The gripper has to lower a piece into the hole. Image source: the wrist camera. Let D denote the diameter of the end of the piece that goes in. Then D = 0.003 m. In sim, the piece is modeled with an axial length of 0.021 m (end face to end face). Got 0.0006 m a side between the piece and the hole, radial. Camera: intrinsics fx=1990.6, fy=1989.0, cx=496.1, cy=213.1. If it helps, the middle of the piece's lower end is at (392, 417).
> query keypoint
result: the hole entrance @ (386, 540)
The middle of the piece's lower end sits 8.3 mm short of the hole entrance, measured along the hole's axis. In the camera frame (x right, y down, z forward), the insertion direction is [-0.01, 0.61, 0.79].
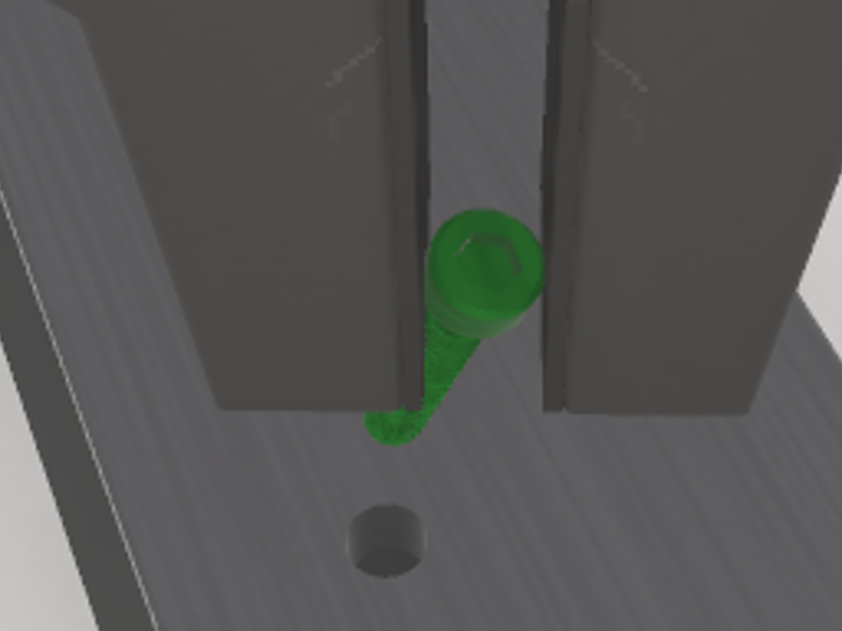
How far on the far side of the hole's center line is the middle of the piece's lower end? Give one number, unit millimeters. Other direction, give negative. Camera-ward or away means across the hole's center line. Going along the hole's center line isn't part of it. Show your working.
Tip at (392, 417), hole at (386, 540)
Gap along the axis ≈ 8.3 mm
Pushed straight in, it lands at (397, 503)
Its miss has a component of 35.9 px away from the camera
Scale that way ≈ 17.46 px/mm
Offset = 35.9 / 17.46 = 2.1 mm
Final answer: 2.1
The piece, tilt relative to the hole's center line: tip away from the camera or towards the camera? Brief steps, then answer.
Tip at (392, 417)
20 mm back along its center line: (485, 268)
If it were straight, that would be at (377, 151)
The difference has a component of 105.7 px towards the camera
At about 20.16 px/mm, that's 105.7 / 20.16 = 5.2 mm
Its rear end leans asin(5.2 / 20) = 15° that way, so its tip points away from the camera
Final answer: Away
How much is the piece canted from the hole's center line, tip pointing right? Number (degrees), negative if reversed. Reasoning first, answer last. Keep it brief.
Tip at (392, 417)
20 mm back along its center line: (485, 268)
If it were straight, that would be at (377, 151)
The difference has a component of 98.2 px right
At about 25.5 px/mm, that's 98.2 / 25.5 = 3.9 mm
Its rear end leans asin(3.9 / 20) = 11° that way, so its tip points left
Final answer: -11
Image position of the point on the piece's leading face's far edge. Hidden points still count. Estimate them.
(392, 387)
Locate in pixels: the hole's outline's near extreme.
(388, 577)
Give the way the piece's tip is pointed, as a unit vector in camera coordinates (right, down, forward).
[-0.23, 0.38, 0.90]
